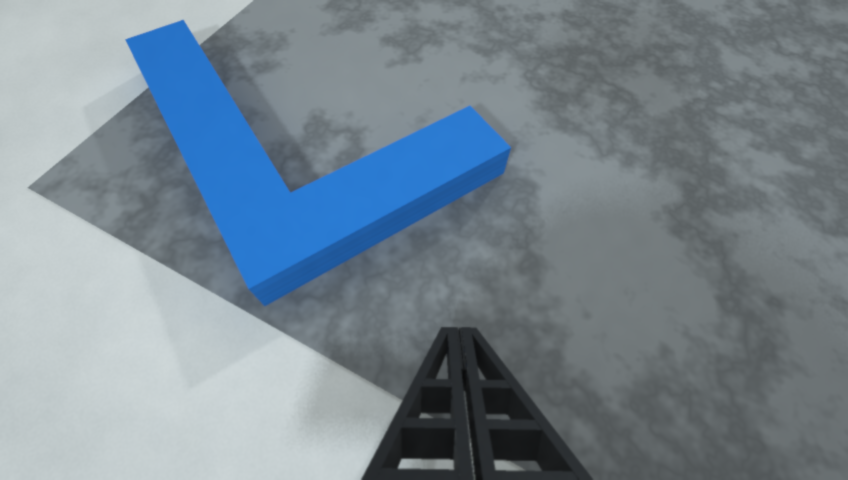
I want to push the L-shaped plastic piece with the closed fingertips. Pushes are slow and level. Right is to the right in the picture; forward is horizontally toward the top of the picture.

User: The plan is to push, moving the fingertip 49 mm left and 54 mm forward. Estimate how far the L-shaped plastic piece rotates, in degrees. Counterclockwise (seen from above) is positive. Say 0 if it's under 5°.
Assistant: 0
